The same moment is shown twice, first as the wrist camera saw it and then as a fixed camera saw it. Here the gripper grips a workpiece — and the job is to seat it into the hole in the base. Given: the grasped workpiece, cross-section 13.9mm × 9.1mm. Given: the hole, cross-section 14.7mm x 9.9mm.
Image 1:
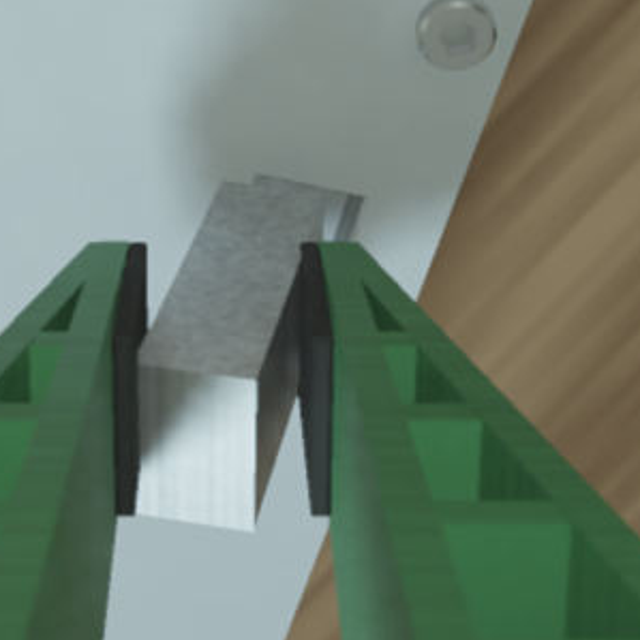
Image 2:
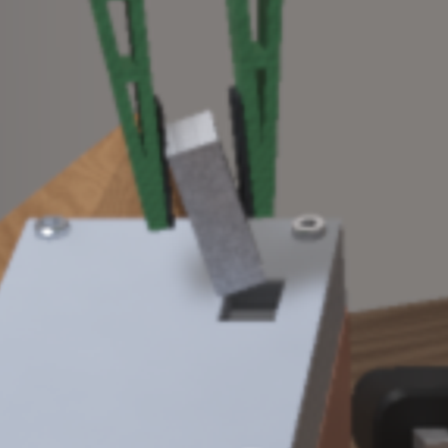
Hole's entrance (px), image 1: [289, 254]
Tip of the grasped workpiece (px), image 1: [271, 255]
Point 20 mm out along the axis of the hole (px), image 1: [301, 394]
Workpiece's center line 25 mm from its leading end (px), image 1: [204, 422]
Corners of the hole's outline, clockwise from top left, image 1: [257, 177], [365, 199], [320, 327], [217, 307]
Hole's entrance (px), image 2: [251, 300]
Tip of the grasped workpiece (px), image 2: [237, 273]
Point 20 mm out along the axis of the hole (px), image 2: [244, 199]
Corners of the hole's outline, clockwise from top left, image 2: [229, 280], [284, 280], [274, 321], [217, 320]
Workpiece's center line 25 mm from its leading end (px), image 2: [194, 150]
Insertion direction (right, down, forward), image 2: [0.02, 0.91, 0.42]
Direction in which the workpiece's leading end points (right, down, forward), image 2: [0.26, 0.88, 0.40]
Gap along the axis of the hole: 4 mm
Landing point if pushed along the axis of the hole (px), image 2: [239, 294]
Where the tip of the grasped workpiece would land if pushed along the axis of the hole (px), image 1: [269, 229]
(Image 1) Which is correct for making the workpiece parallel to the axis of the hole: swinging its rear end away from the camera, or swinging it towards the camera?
Away
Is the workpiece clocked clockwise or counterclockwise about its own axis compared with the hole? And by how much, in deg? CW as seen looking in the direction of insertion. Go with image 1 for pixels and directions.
Counterclockwise, 14 degrees
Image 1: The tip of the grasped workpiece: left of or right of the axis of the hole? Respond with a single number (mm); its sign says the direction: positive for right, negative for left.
-2
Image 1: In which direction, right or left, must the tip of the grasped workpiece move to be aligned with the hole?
Right
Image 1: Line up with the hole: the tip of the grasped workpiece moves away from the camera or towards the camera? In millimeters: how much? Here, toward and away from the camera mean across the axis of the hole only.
Away, 3 mm
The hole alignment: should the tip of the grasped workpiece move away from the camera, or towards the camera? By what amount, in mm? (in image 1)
Away, 3 mm
